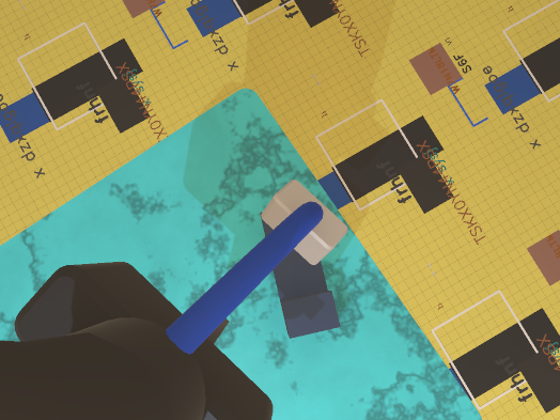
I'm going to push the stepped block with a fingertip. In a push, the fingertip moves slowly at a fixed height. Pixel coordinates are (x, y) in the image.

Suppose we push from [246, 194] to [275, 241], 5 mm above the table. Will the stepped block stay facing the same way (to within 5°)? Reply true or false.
true
